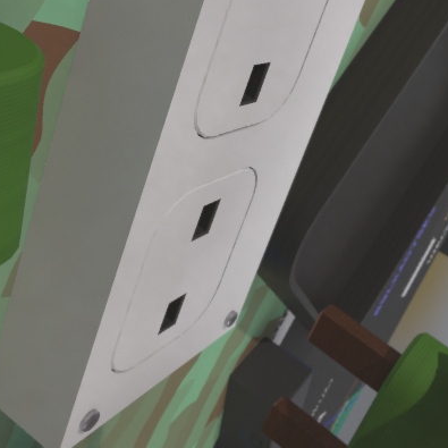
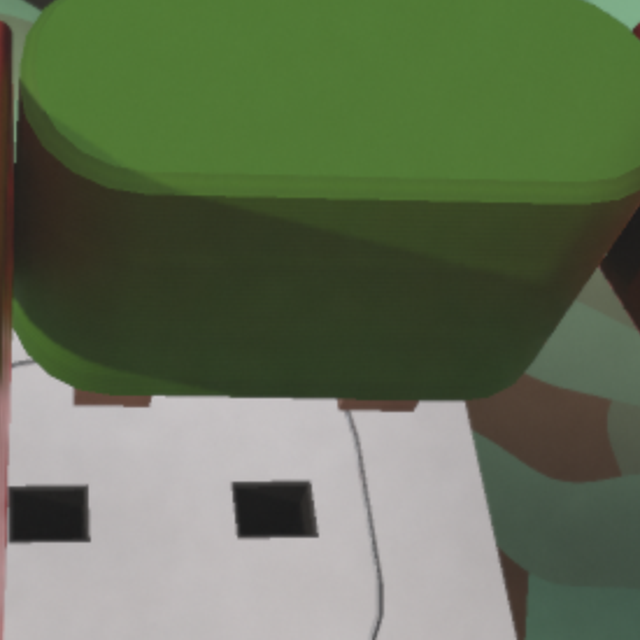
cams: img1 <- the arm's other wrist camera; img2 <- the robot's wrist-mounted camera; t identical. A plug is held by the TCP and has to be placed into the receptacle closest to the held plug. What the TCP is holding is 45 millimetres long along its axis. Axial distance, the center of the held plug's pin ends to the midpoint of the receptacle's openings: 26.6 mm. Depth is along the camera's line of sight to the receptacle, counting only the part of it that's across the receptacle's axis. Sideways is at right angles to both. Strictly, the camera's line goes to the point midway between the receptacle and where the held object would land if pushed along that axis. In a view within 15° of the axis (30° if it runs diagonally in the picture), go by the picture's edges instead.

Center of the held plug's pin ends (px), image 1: (294, 367)
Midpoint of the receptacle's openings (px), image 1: (188, 268)
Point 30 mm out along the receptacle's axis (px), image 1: (318, 357)
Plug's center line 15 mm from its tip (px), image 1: (362, 420)
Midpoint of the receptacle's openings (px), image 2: (161, 511)
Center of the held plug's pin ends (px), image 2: (241, 388)
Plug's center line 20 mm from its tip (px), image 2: (281, 273)
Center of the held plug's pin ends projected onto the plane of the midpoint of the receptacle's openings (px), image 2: (213, 508)
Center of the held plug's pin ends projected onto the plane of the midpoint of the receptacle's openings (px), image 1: (181, 289)
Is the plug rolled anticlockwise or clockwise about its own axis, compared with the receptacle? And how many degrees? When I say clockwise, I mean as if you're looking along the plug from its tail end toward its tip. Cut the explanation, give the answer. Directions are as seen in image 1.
1° clockwise
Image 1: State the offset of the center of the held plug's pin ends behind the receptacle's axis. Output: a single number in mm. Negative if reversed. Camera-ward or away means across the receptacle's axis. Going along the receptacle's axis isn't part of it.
3
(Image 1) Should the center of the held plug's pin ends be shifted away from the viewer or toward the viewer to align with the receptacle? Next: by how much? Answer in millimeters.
3 mm toward
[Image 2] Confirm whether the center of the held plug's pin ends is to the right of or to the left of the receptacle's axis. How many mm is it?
5 mm right
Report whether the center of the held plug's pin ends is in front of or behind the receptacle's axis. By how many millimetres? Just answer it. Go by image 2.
2 mm behind
